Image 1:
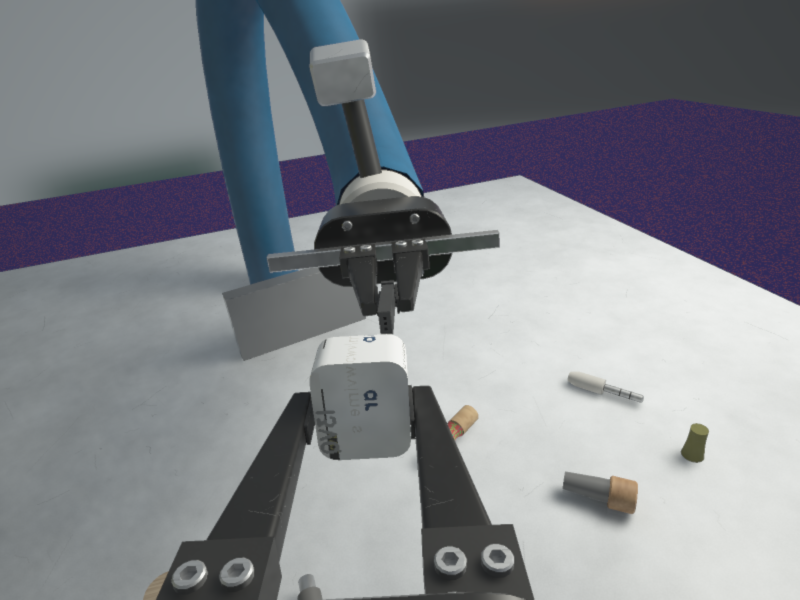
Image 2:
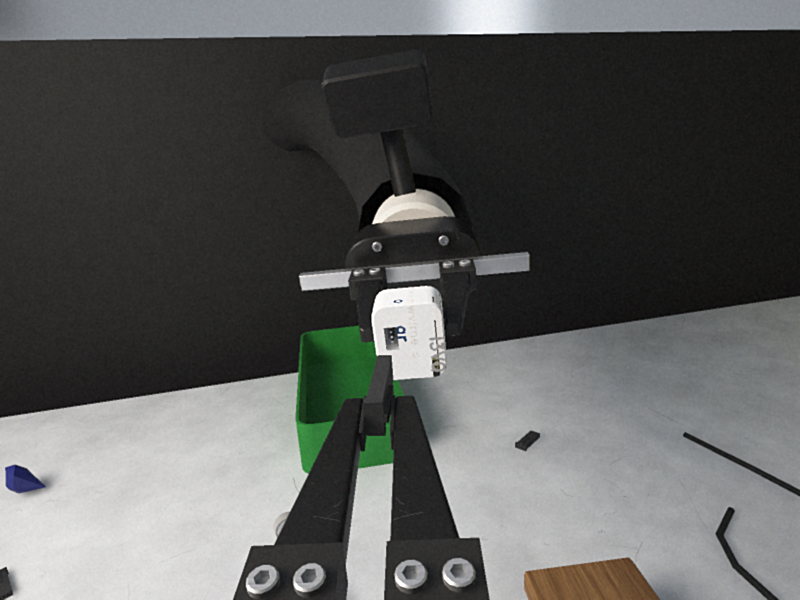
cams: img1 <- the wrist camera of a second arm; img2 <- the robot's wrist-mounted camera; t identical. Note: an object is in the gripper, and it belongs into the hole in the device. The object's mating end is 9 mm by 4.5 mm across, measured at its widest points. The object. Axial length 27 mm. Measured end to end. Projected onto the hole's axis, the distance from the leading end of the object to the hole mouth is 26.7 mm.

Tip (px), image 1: (385, 323)
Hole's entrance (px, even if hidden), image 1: (385, 373)
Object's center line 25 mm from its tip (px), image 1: (388, 295)
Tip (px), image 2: (385, 367)
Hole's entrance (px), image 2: (391, 338)
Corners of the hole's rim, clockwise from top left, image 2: (383, 327), (396, 326), (399, 349), (386, 350)
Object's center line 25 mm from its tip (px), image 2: (375, 414)
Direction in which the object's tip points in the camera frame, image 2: [0.08, -0.38, 0.92]
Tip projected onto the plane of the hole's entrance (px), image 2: (390, 330)
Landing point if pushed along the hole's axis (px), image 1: (385, 363)
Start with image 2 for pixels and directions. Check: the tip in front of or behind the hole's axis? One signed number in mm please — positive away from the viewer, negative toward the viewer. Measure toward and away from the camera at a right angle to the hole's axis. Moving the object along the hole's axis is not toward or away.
-3
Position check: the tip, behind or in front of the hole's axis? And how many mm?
In front, 3 mm
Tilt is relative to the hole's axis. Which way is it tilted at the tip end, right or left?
right
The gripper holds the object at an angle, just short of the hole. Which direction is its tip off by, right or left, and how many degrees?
Right, 2 degrees
